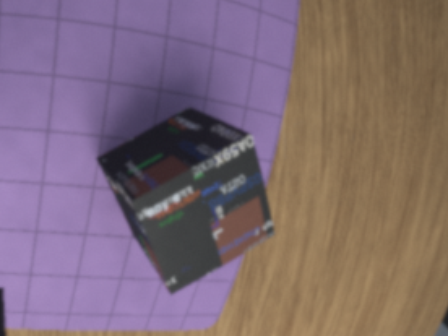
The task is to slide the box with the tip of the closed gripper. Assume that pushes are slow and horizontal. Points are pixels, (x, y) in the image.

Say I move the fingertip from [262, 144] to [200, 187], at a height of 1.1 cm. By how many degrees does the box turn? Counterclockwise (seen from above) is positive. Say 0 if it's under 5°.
-27
